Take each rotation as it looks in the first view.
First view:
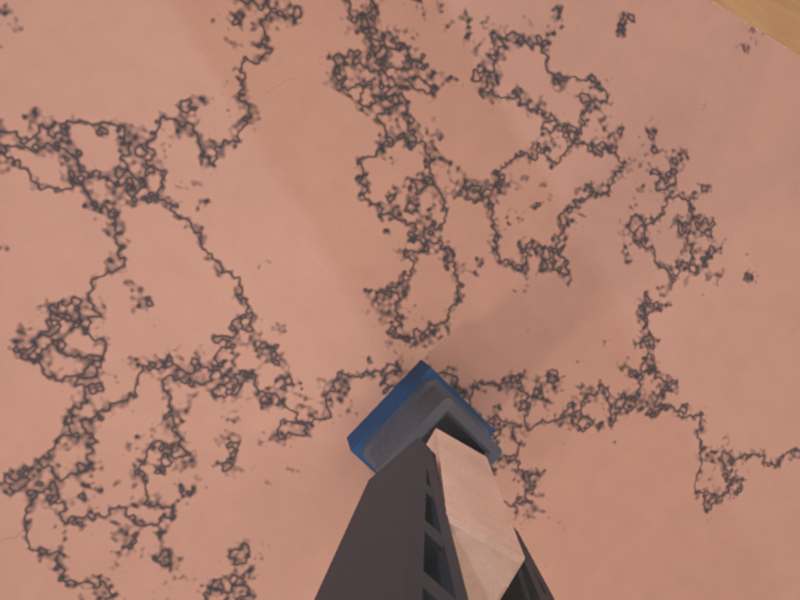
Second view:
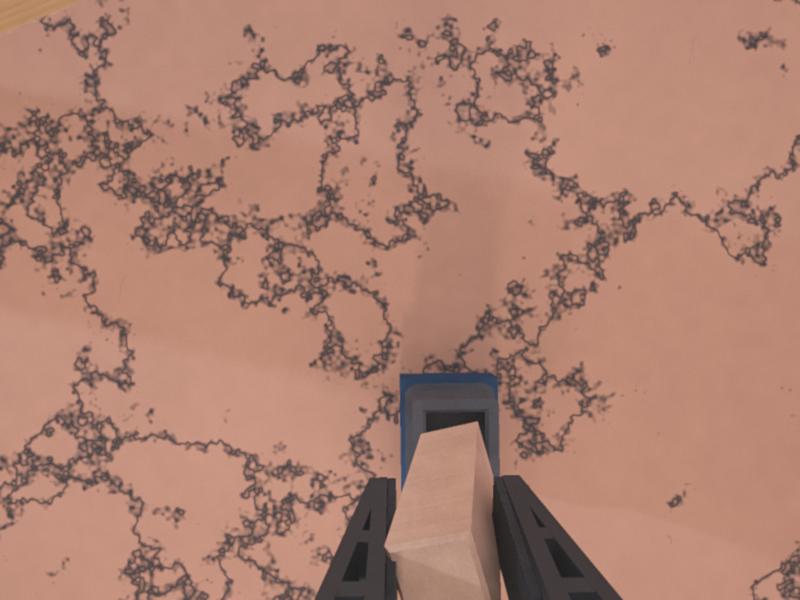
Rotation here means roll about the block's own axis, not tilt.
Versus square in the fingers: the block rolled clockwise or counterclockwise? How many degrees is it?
16 degrees counterclockwise
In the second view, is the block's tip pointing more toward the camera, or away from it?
away
